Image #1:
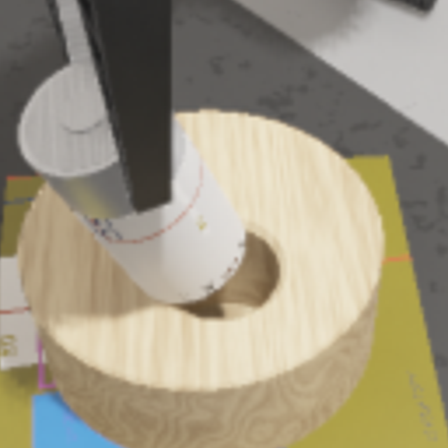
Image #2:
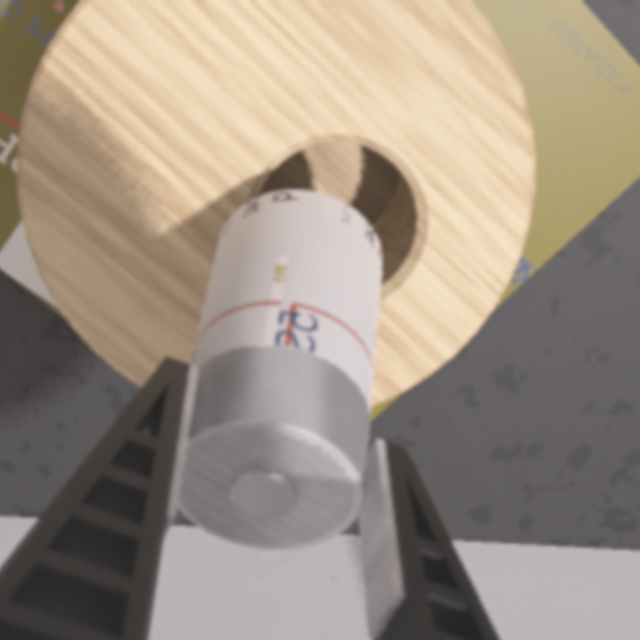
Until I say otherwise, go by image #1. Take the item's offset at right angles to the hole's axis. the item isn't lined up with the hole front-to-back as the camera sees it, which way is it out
back, away from the camera
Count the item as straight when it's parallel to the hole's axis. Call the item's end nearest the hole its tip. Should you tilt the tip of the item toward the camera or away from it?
toward
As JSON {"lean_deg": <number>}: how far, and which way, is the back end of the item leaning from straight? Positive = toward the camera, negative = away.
{"lean_deg": 7}
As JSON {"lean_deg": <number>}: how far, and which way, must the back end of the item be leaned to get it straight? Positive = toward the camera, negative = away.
{"lean_deg": -7}
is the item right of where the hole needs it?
no
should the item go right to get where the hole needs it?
yes
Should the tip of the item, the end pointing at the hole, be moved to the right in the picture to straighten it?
No
